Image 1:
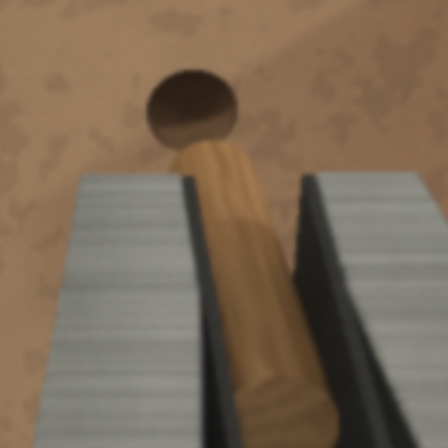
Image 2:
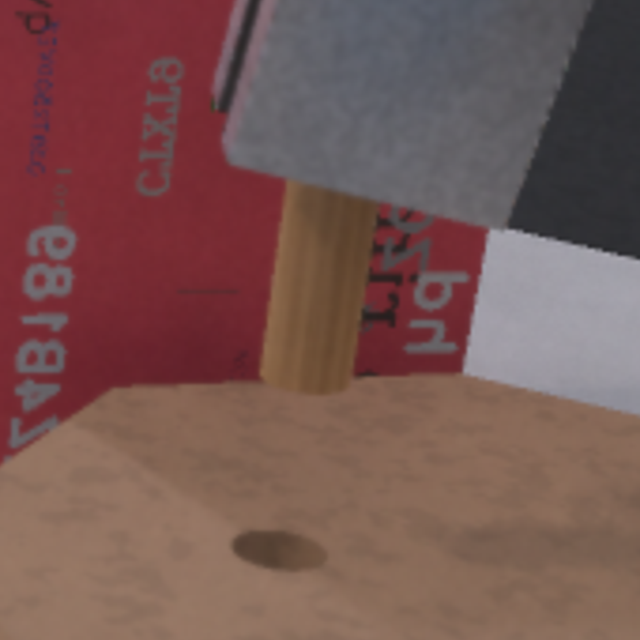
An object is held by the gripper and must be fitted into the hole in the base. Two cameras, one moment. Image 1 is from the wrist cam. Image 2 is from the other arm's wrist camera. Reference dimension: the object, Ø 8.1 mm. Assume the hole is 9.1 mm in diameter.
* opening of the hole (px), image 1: (191,111)
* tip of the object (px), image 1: (211,181)
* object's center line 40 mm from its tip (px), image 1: (274,411)
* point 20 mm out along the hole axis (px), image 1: (214,194)
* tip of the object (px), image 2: (305,378)
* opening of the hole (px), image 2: (279,550)
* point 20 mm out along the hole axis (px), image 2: (309,347)
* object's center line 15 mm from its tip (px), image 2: (329,216)
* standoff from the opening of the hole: 17 mm
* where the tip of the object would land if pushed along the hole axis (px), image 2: (279,550)
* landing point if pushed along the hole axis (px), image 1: (192,111)

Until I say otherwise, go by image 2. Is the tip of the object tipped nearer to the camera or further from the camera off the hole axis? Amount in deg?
0°

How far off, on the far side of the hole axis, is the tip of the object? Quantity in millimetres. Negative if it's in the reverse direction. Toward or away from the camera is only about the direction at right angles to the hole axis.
0

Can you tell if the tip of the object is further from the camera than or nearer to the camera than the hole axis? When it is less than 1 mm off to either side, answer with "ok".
ok
